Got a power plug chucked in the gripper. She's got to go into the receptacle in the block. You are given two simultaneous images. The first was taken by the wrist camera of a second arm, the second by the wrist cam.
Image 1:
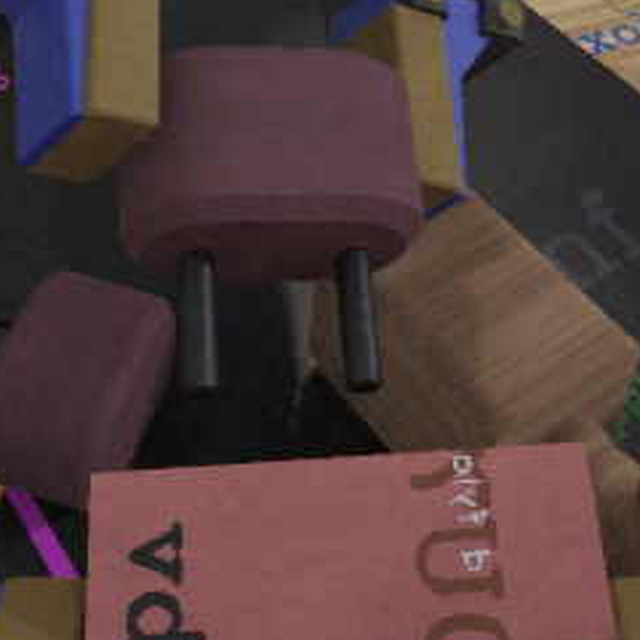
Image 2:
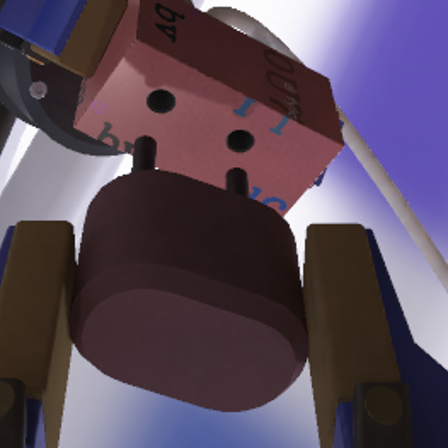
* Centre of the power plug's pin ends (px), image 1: [283, 392]
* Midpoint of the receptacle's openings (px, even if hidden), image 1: [302, 489]
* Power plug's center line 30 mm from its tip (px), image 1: [269, 152]
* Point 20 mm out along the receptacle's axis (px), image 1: [293, 311]
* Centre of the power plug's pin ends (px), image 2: [191, 158]
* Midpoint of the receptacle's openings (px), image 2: [200, 121]
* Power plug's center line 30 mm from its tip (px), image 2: [189, 295]
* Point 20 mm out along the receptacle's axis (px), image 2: [201, 197]
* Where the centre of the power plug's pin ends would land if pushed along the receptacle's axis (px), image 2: [191, 121]
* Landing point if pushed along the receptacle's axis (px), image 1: [287, 488]
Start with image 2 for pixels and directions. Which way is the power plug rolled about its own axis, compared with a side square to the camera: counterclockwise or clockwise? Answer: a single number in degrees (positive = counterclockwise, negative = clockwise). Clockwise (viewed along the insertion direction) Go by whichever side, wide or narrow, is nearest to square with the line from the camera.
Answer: -22
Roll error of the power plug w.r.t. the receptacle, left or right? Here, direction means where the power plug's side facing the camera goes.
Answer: Left
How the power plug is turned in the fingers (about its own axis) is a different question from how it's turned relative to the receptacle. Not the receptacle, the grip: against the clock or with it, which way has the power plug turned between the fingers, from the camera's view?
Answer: with
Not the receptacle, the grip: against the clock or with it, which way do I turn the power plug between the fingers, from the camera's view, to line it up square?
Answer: against
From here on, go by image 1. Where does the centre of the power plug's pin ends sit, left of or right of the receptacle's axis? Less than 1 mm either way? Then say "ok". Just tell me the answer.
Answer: Left
